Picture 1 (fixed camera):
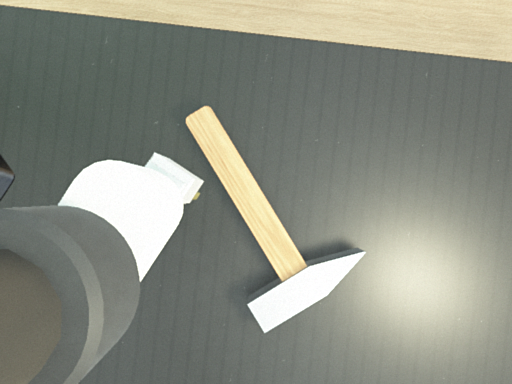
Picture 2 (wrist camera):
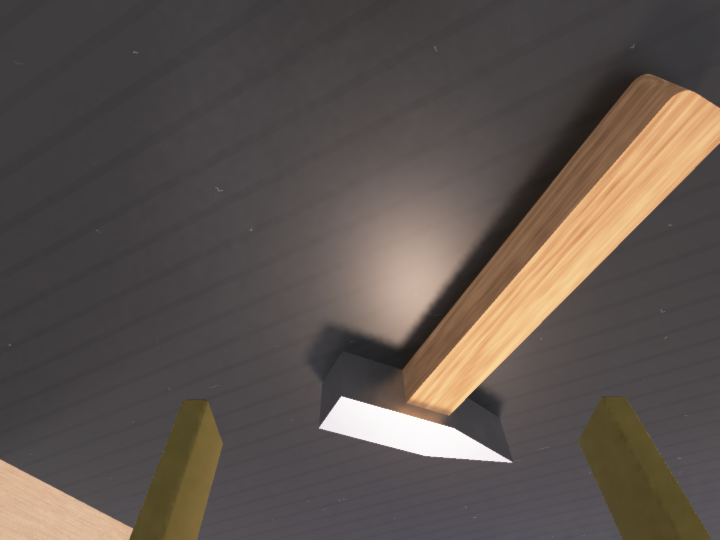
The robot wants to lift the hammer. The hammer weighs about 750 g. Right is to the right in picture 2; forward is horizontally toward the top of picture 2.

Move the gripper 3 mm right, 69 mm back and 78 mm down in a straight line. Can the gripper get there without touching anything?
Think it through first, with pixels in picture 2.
Path of the gripper's tip: [402, 420] to [385, 362]
Height above the table: 107 mm to 29 mm
Nothing is in the way.
Answer: Yes.
